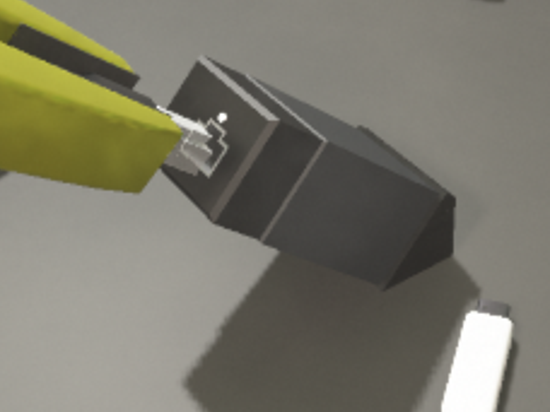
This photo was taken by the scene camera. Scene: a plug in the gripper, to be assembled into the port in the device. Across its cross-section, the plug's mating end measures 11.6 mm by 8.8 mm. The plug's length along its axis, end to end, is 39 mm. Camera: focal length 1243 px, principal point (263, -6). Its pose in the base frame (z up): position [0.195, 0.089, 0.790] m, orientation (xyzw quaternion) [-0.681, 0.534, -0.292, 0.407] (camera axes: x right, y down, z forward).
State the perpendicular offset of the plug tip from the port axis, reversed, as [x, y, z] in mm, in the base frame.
[3.5, 3.9, 0.0]
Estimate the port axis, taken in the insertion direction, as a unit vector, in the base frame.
[0.55, -0.49, -0.67]
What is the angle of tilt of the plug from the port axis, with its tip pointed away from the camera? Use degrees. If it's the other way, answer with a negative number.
0
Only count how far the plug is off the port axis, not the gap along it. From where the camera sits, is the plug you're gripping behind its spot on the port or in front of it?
In front
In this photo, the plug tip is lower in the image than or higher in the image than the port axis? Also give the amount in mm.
lower, 1.4 mm
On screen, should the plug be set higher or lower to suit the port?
higher
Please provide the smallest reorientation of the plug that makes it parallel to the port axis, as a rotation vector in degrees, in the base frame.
[0, 0, 0]
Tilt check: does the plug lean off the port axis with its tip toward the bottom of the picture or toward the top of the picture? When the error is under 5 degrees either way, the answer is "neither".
neither
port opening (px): (203, 148)
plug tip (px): (192, 150)
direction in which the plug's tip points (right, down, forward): [0.64, 0.36, 0.68]
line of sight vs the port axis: 47 degrees
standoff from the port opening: 7.6 mm
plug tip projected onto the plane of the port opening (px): (214, 159)
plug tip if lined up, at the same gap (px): (181, 139)
